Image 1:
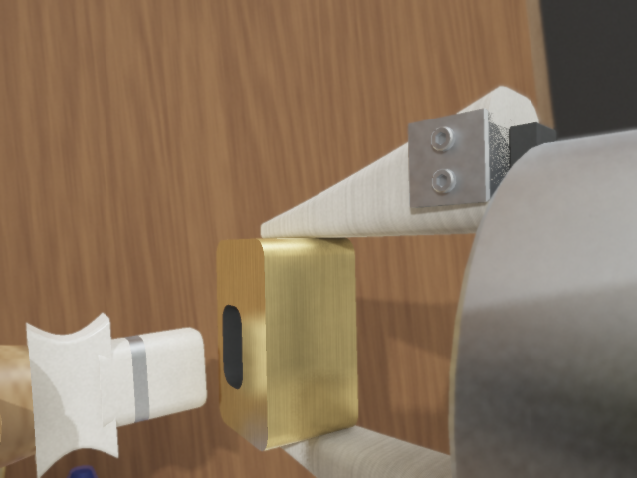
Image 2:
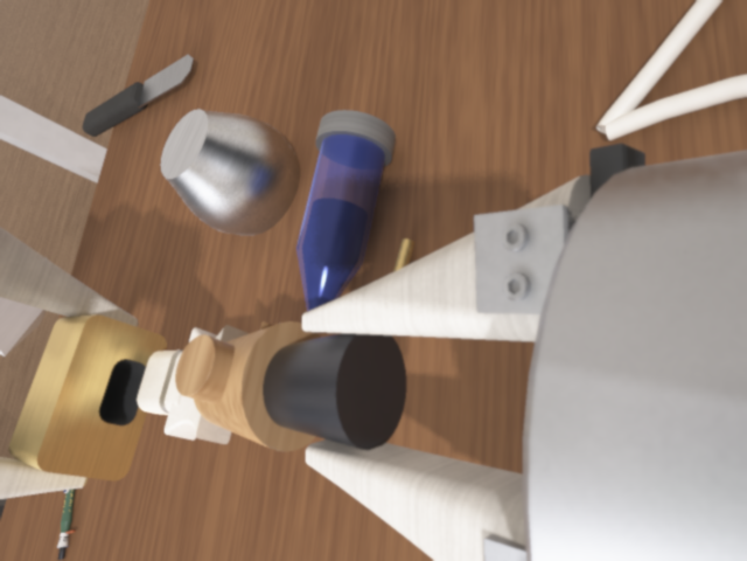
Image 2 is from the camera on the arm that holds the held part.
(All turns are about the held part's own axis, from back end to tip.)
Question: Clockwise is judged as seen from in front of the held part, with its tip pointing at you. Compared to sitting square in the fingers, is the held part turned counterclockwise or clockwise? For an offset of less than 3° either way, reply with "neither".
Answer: counterclockwise
